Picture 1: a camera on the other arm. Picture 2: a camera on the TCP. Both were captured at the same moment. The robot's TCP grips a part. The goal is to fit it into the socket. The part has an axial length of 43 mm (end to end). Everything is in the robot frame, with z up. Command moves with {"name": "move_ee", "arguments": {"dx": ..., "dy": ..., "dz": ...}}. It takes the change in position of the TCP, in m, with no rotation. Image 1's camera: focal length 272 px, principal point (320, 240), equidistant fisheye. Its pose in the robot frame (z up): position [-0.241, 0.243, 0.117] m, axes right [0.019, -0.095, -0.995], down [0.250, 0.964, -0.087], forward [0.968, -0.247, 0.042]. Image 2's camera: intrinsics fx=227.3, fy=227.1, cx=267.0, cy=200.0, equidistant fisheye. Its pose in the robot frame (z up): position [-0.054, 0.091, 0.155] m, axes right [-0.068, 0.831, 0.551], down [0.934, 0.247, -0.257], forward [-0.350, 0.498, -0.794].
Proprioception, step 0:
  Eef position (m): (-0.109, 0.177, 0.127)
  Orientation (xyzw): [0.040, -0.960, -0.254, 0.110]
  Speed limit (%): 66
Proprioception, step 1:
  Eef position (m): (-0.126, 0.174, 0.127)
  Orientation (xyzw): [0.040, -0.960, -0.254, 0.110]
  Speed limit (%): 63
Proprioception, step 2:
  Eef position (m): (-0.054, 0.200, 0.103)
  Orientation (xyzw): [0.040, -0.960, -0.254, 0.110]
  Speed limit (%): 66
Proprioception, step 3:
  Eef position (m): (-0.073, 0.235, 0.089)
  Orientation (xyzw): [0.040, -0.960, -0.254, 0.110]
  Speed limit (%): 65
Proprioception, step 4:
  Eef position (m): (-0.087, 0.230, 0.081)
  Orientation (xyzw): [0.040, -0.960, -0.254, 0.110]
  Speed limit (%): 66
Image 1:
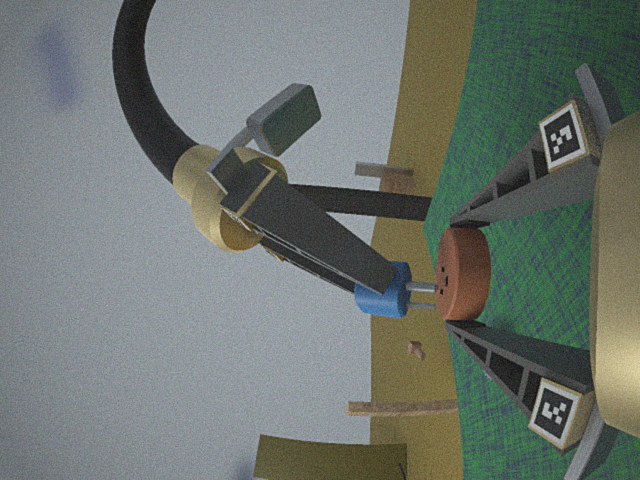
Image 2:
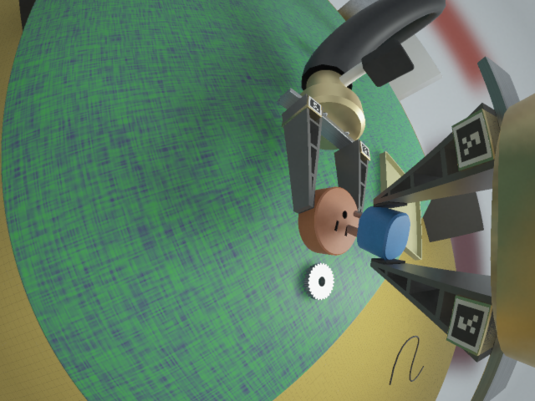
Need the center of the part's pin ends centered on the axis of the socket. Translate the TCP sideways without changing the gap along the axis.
{"name": "move_ee", "arguments": {"dx": 0.002, "dy": -0.007, "dz": 0.000}}

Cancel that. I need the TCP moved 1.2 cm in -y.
{"name": "move_ee", "arguments": {"dx": 0.000, "dy": -0.012, "dz": 0.000}}

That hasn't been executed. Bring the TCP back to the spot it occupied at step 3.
{"name": "move_ee", "arguments": {"dx": 0.014, "dy": 0.005, "dz": 0.008}}
